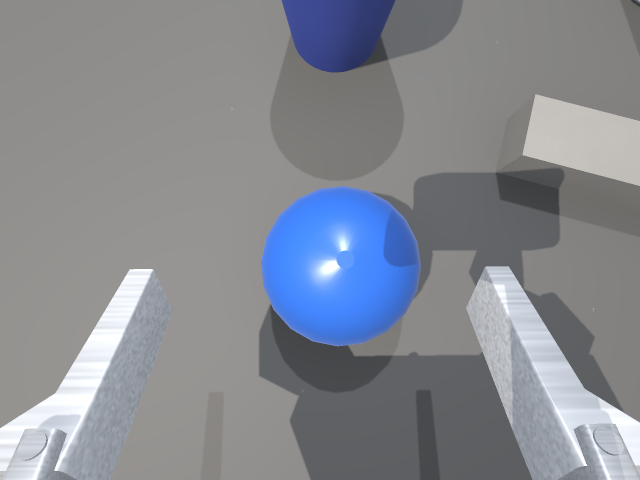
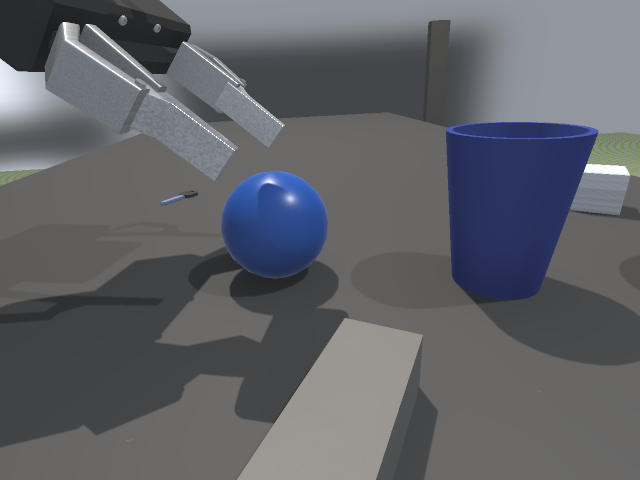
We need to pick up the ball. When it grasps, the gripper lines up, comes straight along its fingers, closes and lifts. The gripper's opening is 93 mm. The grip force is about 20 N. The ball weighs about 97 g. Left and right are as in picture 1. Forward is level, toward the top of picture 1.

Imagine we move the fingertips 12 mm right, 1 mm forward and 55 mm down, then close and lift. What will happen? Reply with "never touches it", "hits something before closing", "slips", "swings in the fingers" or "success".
success

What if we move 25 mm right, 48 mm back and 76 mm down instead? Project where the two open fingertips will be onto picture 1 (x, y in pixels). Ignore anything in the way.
[276, 385] and [463, 383]

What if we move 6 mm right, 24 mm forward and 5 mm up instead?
[183, 210] and [499, 208]
